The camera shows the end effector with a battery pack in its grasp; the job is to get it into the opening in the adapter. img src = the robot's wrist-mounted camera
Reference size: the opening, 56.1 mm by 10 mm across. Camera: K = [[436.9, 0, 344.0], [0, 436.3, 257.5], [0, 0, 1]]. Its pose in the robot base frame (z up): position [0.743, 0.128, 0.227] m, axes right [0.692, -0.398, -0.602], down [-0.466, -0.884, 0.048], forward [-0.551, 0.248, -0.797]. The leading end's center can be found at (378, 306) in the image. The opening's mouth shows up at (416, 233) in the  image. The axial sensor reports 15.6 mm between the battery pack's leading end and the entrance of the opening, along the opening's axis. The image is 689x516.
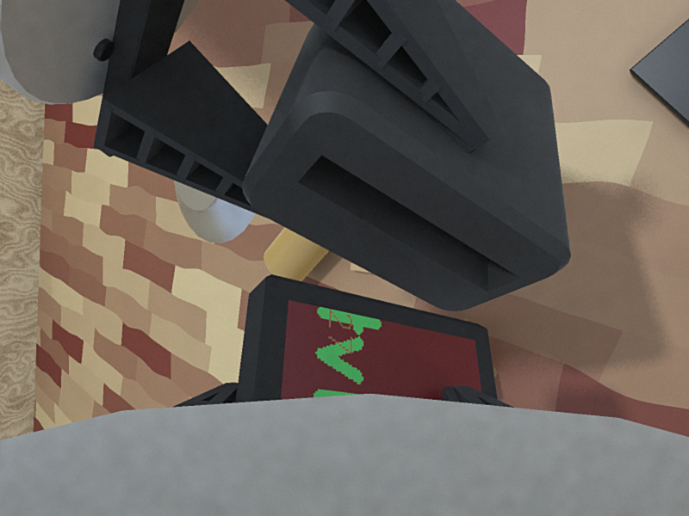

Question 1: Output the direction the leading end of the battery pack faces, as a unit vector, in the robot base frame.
[0.17, 0.89, -0.42]
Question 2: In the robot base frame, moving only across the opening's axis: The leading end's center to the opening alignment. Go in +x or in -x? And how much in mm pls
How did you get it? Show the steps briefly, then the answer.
Move right ≈ 5.9 mm, along [0.68, -0.55, -0.49]
Move away from the camera ≈ -7.5 mm, along [-0.70, -0.30, -0.65]
x: 5.9 × 0.68 + -7.5 × -0.7 = 9.3 mm
Answer: +x, 9.3 mm
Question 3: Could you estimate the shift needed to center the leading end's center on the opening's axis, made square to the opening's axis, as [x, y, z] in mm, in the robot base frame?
[9.3, -1.0, 2.0]
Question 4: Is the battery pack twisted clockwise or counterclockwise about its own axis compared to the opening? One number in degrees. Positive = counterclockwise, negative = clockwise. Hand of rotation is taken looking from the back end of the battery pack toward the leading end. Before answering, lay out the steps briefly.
Across its leading end, its midline runs from (265, 280) to (467, 327)
Matched to the opening, that would run from (267, 278) to (464, 328)
So it's rolled about 2° counterclockwise
Answer: 2
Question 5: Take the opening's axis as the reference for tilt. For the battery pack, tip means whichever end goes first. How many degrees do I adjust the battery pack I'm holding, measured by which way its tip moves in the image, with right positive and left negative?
10°
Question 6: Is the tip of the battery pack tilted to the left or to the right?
The tip is tilted to the left.
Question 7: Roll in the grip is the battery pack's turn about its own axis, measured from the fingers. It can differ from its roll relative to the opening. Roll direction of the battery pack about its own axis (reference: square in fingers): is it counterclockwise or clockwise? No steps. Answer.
Clockwise
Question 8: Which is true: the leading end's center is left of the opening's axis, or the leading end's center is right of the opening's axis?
Left
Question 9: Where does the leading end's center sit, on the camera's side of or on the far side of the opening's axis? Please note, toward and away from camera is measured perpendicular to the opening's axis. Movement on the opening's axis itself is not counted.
Far side
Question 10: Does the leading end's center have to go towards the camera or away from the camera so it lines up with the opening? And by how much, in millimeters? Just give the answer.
Towards, 7.5 mm
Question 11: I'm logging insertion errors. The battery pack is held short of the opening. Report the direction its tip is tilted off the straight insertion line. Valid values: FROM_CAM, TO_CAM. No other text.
TO_CAM
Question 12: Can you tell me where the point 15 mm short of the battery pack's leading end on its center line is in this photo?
(380, 376)
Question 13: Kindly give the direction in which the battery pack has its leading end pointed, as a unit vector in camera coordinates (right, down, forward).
[0.01, -0.89, 0.46]
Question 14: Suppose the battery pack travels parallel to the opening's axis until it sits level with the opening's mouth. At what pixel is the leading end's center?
(388, 249)
